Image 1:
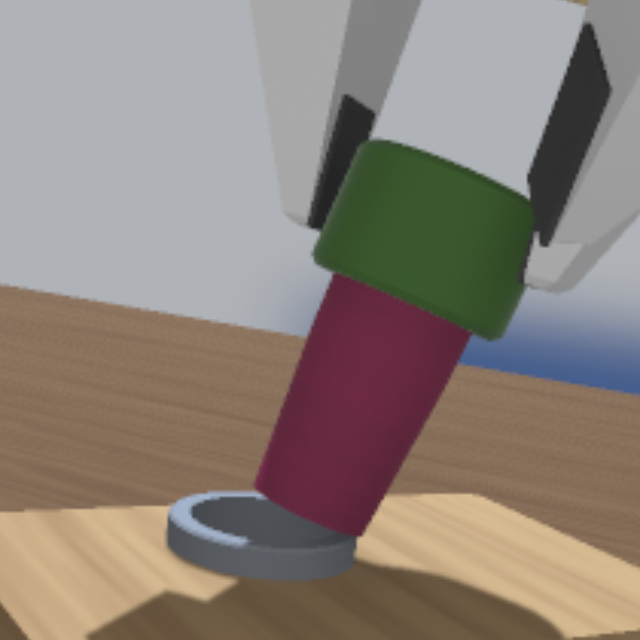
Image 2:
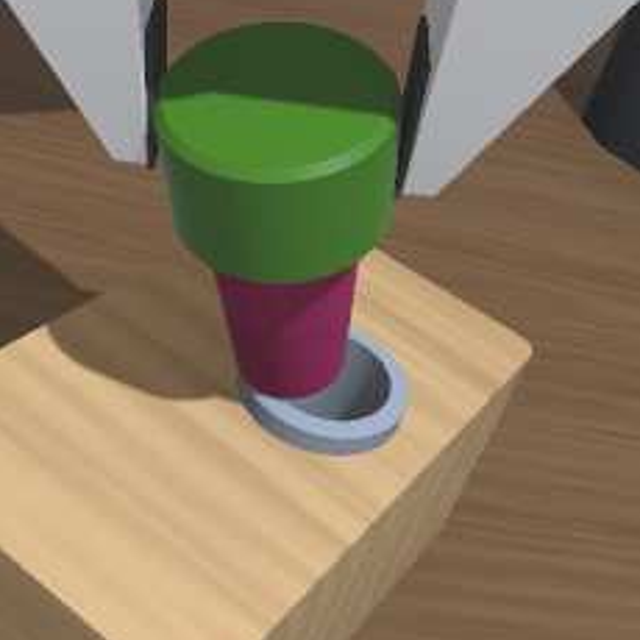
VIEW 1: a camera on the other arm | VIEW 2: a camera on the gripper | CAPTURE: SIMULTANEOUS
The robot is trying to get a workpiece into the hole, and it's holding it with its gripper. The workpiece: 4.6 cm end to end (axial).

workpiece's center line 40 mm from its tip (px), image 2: (279, 137)
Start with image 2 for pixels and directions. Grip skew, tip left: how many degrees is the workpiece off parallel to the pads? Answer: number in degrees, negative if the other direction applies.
-7.1
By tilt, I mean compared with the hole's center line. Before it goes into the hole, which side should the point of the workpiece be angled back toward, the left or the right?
It should be angled back toward the left.
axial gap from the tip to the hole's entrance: 2.6 mm
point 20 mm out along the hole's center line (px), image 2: (362, 265)
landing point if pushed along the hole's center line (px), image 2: (286, 367)
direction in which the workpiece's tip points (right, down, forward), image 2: [0.02, 0.60, 0.80]
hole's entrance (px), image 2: (326, 372)
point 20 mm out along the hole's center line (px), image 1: (280, 371)
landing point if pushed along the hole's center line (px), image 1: (306, 527)
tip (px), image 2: (290, 354)
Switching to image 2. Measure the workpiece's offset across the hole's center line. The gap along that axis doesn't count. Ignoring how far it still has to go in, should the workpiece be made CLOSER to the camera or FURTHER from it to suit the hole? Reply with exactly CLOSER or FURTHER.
FURTHER
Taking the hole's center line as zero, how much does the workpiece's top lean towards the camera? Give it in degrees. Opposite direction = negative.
14.5
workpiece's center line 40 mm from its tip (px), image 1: (437, 226)
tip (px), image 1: (308, 508)
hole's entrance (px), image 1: (263, 518)
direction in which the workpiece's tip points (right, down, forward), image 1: [-0.40, 0.91, 0.13]
